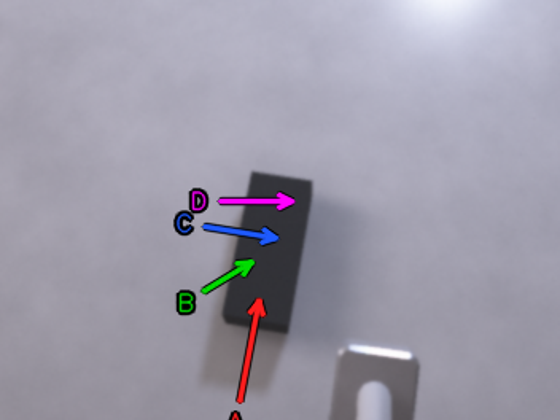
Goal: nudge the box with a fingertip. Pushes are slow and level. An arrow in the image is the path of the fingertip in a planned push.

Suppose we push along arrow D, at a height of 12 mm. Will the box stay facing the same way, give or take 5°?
No
